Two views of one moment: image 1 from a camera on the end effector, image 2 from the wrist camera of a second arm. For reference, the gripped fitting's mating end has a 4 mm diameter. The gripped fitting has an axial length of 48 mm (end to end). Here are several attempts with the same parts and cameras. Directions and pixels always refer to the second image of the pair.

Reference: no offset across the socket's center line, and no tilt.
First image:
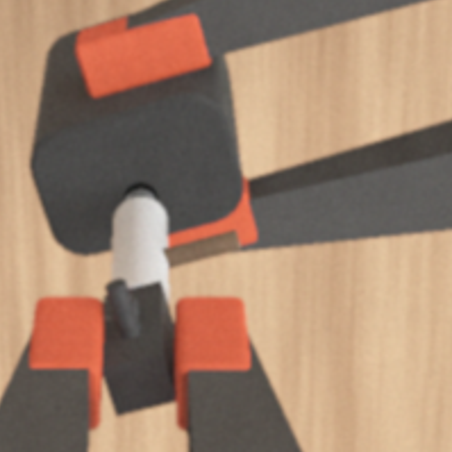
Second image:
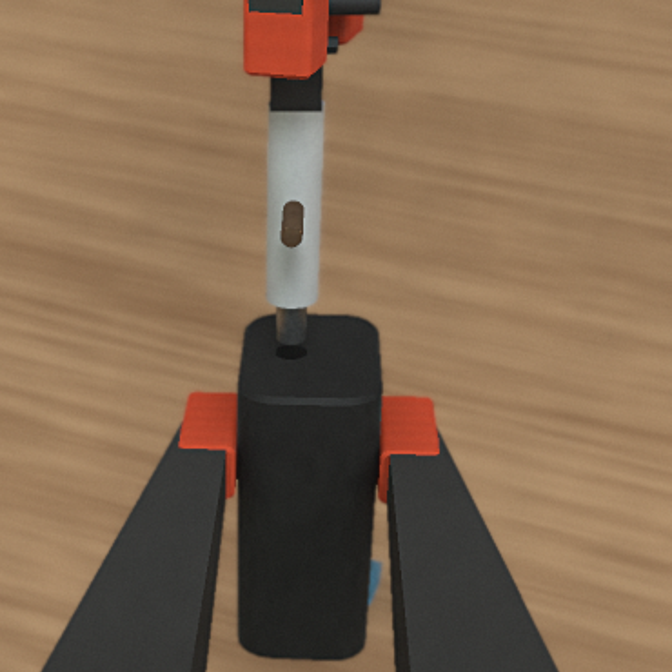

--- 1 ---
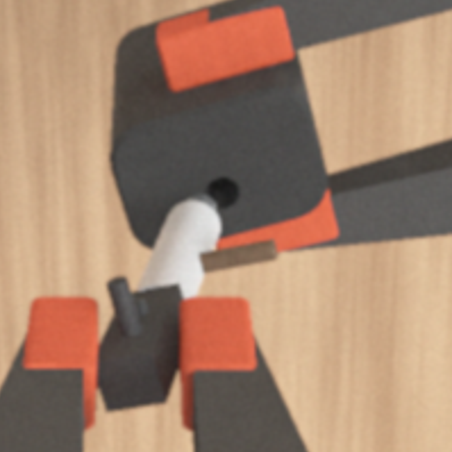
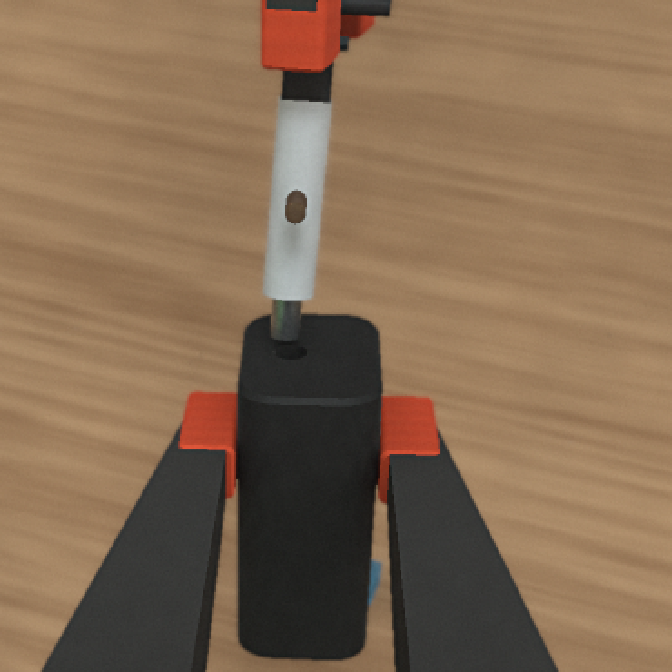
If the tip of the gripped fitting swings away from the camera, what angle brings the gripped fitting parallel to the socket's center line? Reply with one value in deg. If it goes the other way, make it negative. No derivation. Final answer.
+10

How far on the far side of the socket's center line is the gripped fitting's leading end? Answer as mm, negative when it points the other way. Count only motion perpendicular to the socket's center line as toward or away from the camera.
+3

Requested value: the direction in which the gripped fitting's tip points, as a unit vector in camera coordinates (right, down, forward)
[-0.05, 0.91, 0.40]
